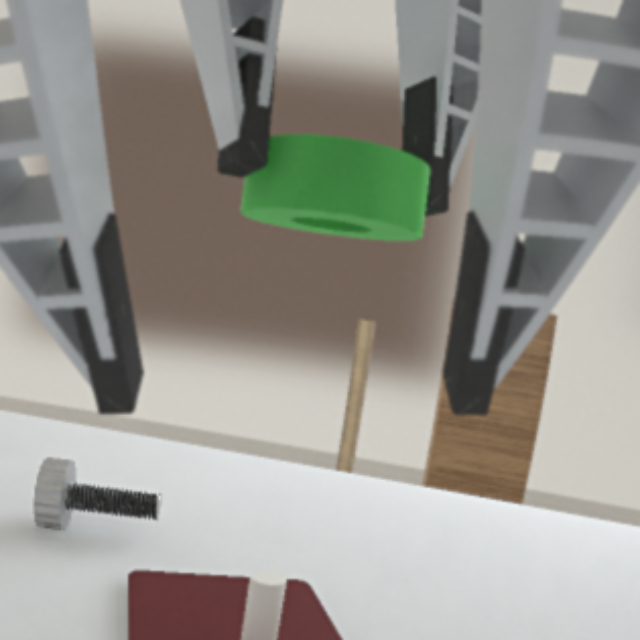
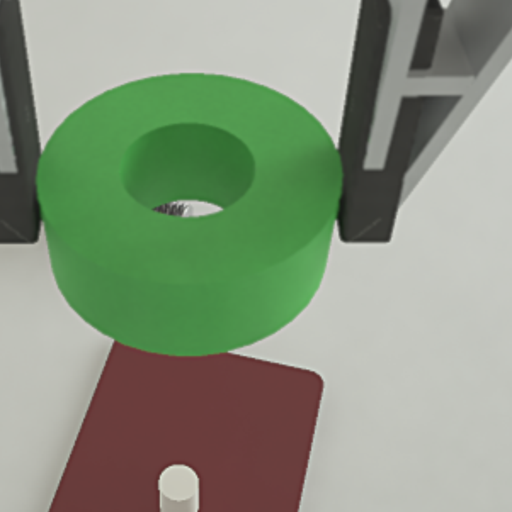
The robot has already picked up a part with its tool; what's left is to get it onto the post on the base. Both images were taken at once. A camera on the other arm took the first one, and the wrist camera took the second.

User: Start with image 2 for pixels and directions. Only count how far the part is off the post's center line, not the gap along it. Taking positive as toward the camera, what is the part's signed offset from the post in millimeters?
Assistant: +2.9 mm
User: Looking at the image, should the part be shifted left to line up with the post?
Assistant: Yes
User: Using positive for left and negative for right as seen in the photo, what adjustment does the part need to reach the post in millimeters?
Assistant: +1.4 mm
